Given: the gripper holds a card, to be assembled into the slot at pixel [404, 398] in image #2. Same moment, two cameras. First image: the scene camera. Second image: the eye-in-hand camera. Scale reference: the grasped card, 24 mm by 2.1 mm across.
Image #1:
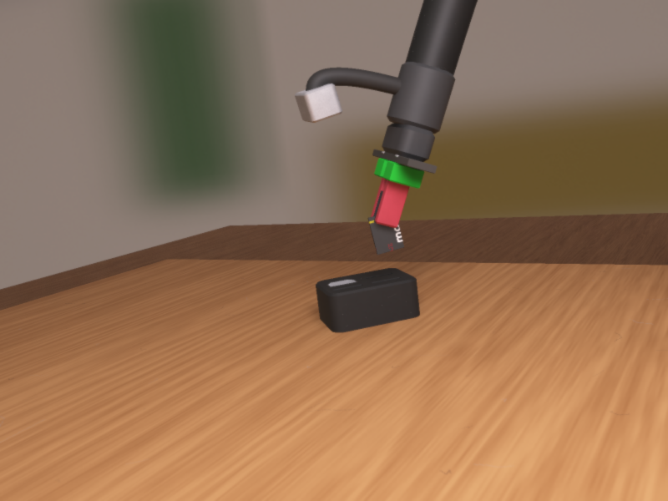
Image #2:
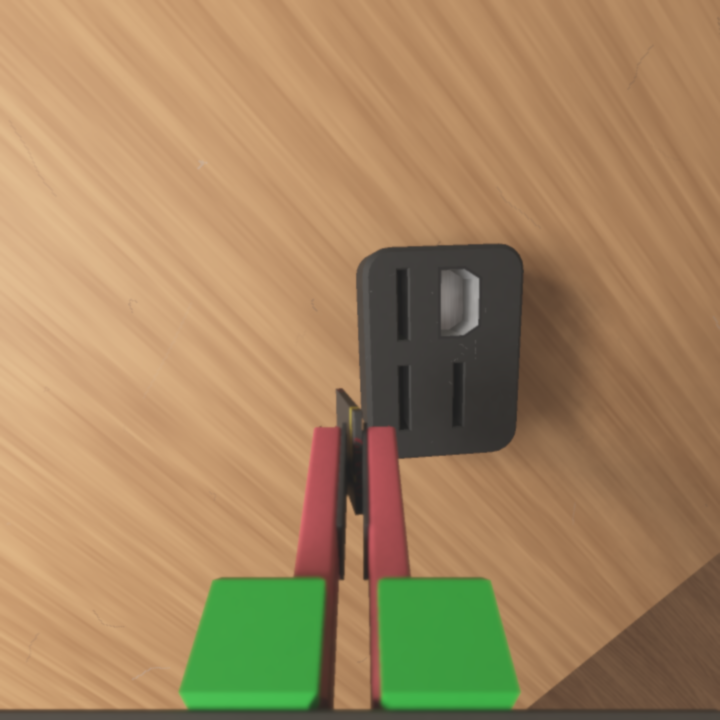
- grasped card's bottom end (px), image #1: [390, 251]
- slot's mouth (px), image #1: [386, 280]
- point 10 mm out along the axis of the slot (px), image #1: [385, 269]
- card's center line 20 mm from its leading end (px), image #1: [384, 228]
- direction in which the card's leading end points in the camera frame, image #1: [0.25, 0.96, 0.11]
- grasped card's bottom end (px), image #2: [339, 427]
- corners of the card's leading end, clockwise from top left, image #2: [335, 388], [342, 387], [344, 465], [337, 465]
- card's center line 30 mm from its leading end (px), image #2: [357, 461]
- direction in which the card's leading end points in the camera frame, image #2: [-0.18, -0.09, 0.98]
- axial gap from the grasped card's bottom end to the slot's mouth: 31 mm
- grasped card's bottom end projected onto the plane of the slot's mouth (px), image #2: [337, 397]
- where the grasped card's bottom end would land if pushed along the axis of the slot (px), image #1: [394, 286]

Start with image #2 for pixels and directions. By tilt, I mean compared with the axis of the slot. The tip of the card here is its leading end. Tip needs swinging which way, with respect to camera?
Toward the camera.

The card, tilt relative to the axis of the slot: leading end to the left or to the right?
left

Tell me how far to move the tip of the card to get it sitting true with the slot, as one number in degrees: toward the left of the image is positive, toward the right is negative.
-7.6°

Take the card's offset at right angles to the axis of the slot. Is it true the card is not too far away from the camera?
Yes

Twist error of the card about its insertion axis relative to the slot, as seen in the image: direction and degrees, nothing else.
clockwise 2.0°

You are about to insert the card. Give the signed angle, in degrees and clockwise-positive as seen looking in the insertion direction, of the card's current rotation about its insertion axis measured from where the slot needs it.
+2.0°

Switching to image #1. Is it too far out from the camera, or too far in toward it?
Too far in toward the camera, 25 mm.
